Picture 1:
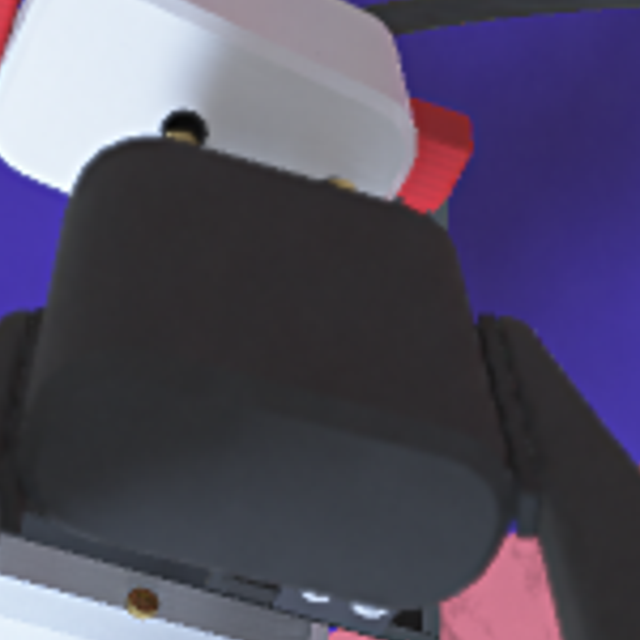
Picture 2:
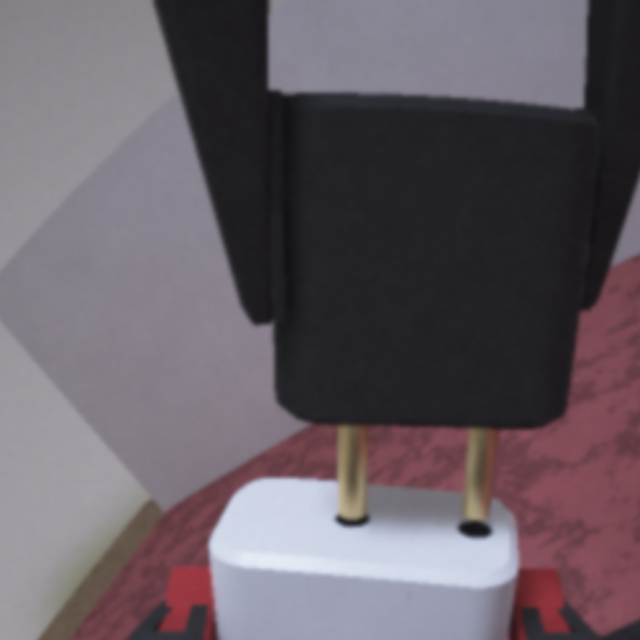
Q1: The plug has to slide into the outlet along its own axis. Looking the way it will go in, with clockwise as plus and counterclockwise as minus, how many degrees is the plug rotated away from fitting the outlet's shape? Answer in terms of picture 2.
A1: -8.7°
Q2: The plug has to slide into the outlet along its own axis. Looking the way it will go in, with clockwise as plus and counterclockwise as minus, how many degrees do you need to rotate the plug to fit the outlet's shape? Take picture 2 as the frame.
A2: +8.7°
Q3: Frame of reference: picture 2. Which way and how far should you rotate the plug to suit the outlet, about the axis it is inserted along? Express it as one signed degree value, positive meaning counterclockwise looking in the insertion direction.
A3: -8.7°
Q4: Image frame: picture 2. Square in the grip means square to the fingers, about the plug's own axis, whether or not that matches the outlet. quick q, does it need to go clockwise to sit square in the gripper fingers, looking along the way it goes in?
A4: no
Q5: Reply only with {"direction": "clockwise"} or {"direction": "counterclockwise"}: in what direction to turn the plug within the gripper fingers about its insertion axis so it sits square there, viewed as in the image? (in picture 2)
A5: {"direction": "counterclockwise"}
